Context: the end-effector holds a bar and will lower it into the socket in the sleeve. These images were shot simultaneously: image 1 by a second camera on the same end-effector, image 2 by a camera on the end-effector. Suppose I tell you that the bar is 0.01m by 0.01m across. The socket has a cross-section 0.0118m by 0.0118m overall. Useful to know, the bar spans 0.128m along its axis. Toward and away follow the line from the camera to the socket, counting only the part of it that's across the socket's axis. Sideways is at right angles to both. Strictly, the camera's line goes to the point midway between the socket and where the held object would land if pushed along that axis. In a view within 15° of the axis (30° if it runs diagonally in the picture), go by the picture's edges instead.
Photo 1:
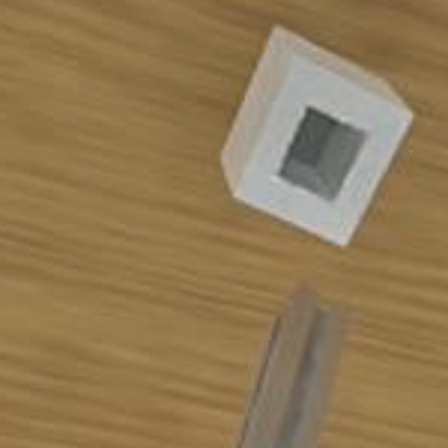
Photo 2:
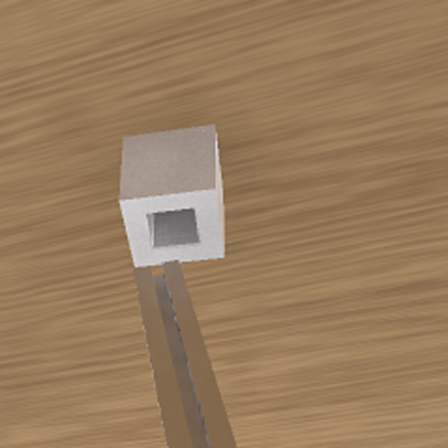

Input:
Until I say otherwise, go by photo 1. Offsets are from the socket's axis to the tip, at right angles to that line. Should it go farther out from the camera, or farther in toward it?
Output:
Farther in toward the camera, 9.3 mm.
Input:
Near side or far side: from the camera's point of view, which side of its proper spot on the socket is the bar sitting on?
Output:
Far side
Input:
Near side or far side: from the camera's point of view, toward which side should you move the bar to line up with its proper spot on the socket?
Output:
Near side
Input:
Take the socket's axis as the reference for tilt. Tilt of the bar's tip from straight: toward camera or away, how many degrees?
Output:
Toward, 7°
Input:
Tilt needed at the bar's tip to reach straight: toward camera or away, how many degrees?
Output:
Away, 7°
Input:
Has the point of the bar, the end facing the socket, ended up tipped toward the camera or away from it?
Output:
Toward the camera
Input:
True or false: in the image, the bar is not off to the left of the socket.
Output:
False
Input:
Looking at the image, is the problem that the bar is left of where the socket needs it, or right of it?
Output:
It's left of it.
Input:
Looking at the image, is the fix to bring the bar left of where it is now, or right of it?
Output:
The fix is to bring it right.
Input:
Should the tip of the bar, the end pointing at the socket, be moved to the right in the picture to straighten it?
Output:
No
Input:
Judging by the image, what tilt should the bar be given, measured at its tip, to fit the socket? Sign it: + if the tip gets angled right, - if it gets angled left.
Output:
-26°
